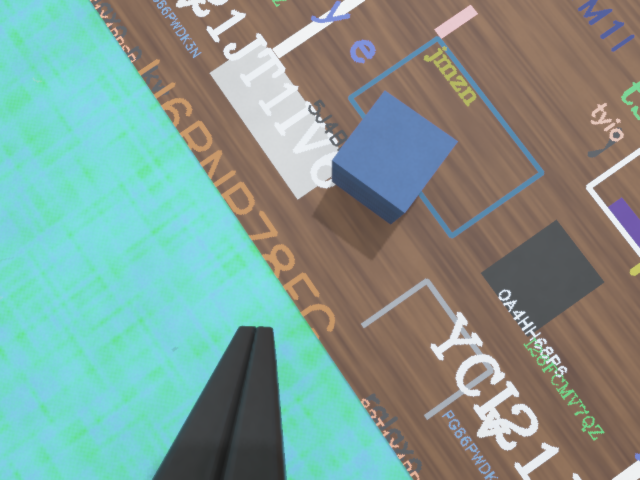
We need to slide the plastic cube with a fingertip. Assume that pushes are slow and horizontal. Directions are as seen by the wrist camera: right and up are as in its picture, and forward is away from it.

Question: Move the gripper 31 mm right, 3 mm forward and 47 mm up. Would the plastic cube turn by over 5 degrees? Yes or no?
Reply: Yes
